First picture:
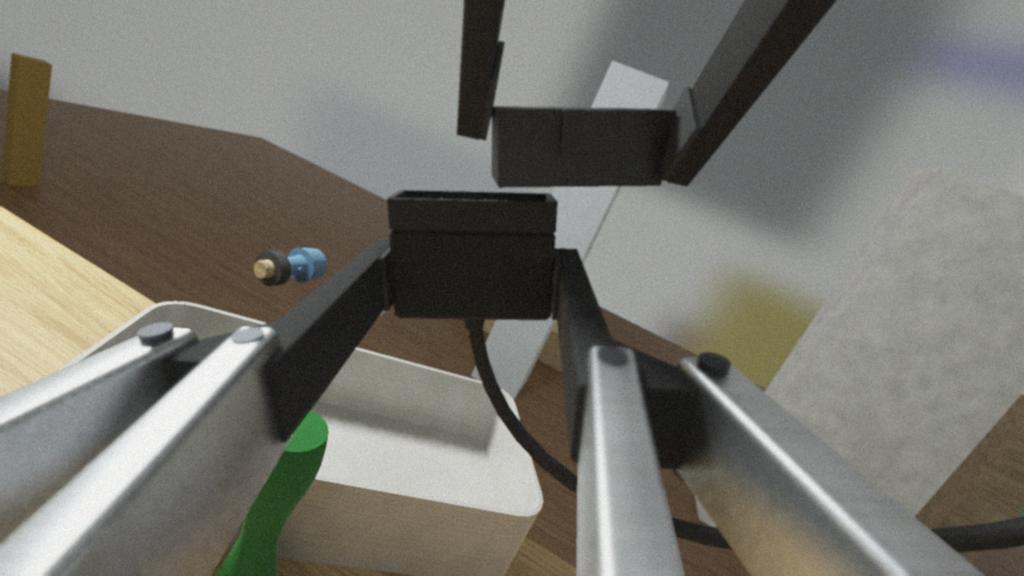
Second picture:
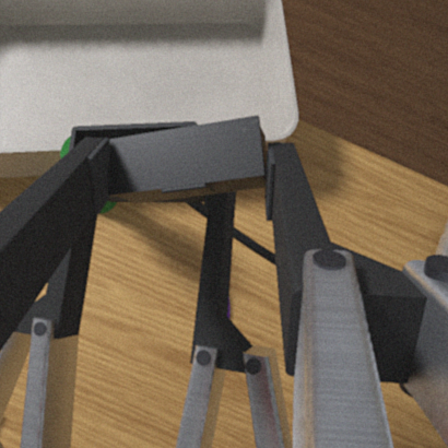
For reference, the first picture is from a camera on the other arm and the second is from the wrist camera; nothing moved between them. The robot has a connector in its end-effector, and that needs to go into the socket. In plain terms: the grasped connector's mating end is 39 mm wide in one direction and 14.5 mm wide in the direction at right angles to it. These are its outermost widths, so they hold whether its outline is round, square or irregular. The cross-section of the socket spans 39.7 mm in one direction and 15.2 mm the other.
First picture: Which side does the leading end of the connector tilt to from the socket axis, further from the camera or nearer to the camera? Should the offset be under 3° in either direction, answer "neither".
further
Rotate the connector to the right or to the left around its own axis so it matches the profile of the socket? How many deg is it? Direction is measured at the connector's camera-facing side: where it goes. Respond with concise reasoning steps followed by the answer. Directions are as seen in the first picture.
Across its leading end, its midline runs from (494, 182) to (648, 180)
Matched to the socket, that would run from (494, 180) to (651, 182)
So it's rolled about 7° to the right
Answer: left, 7°
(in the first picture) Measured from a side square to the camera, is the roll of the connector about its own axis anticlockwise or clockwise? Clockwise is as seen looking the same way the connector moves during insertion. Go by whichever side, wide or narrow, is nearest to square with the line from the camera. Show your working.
Across its leading end, its midline runs from (494, 182) to (648, 180)
Square to the camera, that would run from (495, 177) to (654, 184)
So it's rolled about 16° anticlockwise
Answer: anticlockwise
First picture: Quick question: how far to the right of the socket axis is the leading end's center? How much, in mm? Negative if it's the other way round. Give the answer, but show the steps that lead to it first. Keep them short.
Leading end at (573, 181), socket at (474, 195)
Gap along the axis ≈ 5.1 mm
Pushed straight in, it lands at (571, 202)
Its miss has a component of 97.1 px to the right
Scale that way ≈ 3.87 px/mm
Offset = 97.1 / 3.87 = 25.1 mm
Answer: 25.1
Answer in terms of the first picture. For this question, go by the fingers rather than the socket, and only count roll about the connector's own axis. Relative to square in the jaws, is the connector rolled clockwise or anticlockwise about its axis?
anticlockwise
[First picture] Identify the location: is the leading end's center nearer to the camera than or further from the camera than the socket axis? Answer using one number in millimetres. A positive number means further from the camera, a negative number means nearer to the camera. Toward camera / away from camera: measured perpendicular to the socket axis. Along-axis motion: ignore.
-6.9
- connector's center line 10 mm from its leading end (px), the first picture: (576, 138)
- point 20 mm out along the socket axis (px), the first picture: (474, 115)
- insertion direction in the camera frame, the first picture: [-0.03, 0.95, 0.32]
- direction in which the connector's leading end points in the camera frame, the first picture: [-0.02, 0.92, 0.40]
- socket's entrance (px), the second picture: (129, 151)
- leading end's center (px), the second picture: (199, 170)
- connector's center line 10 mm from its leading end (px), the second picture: (189, 162)
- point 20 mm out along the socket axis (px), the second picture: (100, 126)
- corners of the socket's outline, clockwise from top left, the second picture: (75, 130), (192, 125), (188, 173), (69, 175)
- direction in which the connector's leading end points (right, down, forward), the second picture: [0.27, 0.17, 0.95]
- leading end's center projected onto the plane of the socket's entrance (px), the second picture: (204, 175)
